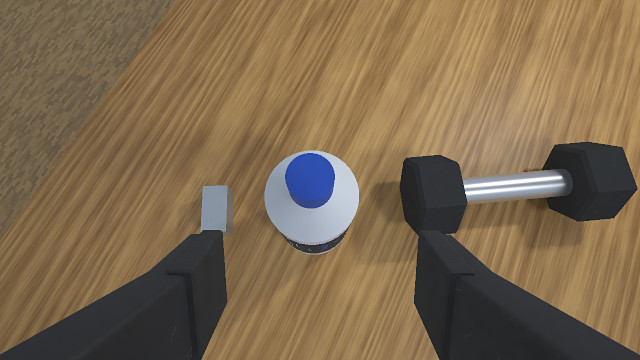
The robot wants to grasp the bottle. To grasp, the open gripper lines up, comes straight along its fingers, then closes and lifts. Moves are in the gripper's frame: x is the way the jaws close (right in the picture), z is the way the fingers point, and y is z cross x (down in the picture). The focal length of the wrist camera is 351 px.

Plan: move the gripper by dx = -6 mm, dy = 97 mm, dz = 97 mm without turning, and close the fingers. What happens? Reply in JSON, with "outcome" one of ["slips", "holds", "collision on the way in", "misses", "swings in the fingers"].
{"outcome": "misses"}

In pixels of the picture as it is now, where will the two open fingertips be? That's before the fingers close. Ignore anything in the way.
(263, 331) and (358, 331)

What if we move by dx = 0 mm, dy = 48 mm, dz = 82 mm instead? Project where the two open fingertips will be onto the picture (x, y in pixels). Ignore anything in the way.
(267, 275) and (373, 275)

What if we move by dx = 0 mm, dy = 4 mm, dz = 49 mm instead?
(253, 225) and (387, 225)

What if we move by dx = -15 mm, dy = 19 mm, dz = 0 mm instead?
(186, 316) and (369, 317)

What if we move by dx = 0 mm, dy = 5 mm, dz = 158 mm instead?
(279, 175) and (361, 175)
